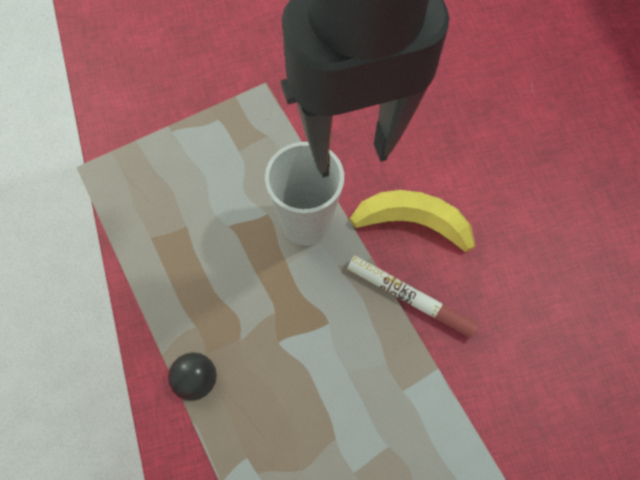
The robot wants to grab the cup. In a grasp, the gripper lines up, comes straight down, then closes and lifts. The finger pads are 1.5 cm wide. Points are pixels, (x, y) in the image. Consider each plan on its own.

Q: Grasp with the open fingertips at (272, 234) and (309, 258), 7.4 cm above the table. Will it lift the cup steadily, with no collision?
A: No

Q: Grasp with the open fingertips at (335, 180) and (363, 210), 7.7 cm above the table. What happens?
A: A finger hits the cup on the way in.

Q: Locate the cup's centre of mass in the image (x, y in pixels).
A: (305, 202)

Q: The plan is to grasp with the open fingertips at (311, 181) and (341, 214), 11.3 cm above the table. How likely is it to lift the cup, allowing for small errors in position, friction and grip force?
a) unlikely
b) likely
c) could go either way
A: a

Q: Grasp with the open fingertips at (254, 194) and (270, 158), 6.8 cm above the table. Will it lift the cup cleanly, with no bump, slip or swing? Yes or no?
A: No

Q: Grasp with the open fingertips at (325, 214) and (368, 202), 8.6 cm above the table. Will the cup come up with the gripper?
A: No
